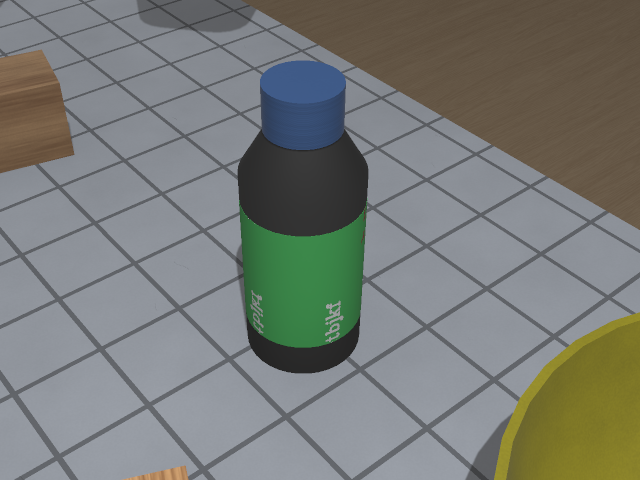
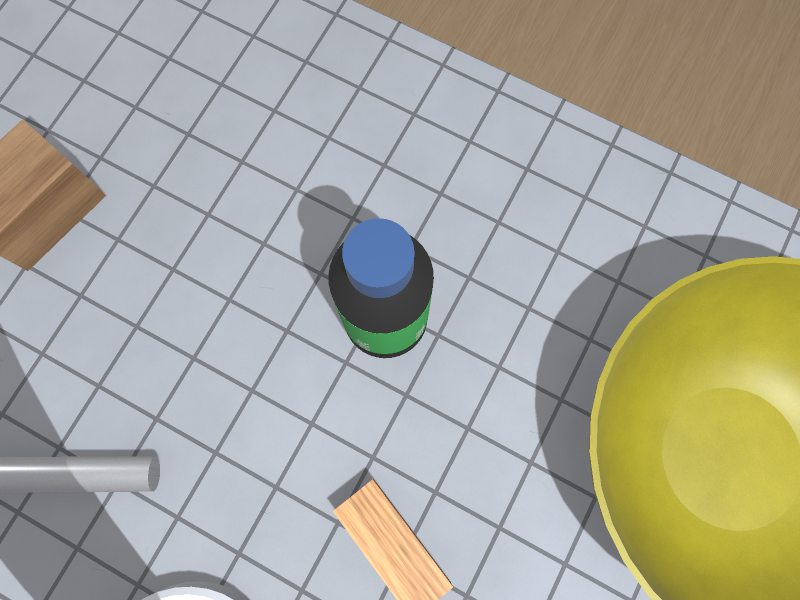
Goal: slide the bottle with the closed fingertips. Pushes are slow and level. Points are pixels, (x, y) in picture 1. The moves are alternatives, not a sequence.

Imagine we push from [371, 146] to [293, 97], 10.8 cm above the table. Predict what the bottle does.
It starts to tip over.

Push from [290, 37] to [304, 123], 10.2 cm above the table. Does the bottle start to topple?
Yes.
